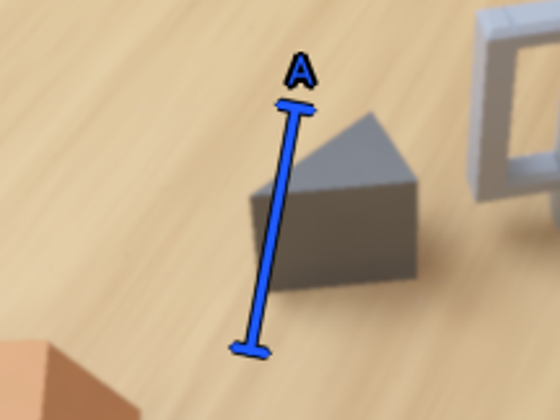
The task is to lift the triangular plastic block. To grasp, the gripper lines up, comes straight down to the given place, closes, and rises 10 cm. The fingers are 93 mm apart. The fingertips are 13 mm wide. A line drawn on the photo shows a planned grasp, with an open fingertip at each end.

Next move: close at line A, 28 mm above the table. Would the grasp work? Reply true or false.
true
